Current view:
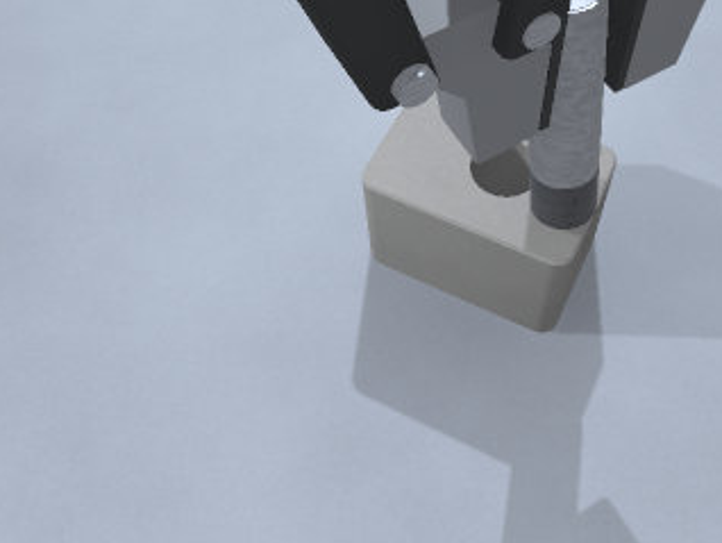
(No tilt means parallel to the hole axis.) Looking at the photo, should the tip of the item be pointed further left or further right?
It should be pointed further left.

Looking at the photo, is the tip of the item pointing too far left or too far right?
It's pointing too far right.

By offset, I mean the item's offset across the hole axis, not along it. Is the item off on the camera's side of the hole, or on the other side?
the camera's side

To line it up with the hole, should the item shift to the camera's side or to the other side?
the other side

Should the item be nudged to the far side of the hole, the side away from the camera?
Yes

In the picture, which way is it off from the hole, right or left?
right

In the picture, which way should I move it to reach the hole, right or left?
left

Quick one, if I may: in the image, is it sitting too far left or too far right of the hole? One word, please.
right

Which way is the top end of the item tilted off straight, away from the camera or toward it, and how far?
Away from the camera, 4 degrees
